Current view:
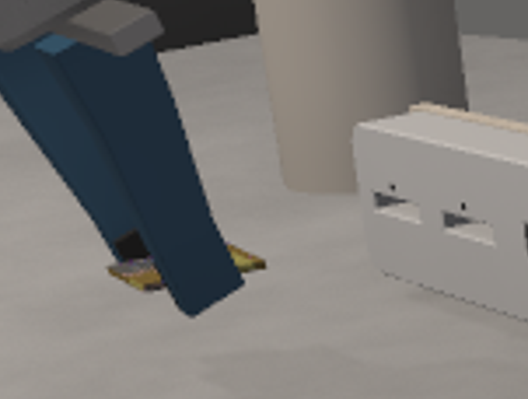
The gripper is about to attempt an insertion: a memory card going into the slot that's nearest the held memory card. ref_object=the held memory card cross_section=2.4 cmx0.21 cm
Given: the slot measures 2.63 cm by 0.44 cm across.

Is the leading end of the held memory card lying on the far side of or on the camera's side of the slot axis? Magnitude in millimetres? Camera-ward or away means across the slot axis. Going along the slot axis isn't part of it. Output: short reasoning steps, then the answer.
Leading end at (247, 255), slot at (395, 207)
Gap along the axis ≈ 45.1 mm
Pushed straight in, it lands at (407, 219)
Its miss has a component of 8.5 px towards the camera
Scale that way ≈ 1.6 px/mm
Offset = 8.5 / 1.6 = 5.3 mm
Final answer: camera's side, 5.3 mm

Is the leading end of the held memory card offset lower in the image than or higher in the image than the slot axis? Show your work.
Leading end at (247, 255), slot at (395, 207)
Gap along the axis ≈ 45.1 mm
Pushed straight in, it lands at (407, 219)
Its miss has a component of 14.3 px down in the image
Scale that way ≈ 3.83 px/mm
Offset = 14.3 / 3.83 = 3.7 mm
Final answer: lower

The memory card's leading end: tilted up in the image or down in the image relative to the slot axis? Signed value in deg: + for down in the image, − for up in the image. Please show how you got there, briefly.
Leading end at (247, 255)
30 mm back along its center line: (132, 277)
If it were straight, that would be at (133, 280)
The difference has a component of 2.9 px up in the image
At about 4.1 px/mm, that's 2.9 / 4.1 = 0.7 mm
Its rear end leans asin(0.7 / 30) = 1° that way, so its leading end points down in the image
Final answer: 1

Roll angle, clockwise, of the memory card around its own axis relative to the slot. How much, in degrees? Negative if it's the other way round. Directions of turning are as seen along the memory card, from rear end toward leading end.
3
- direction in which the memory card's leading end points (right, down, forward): [0.81, -0.22, 0.55]
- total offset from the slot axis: 6.5 mm
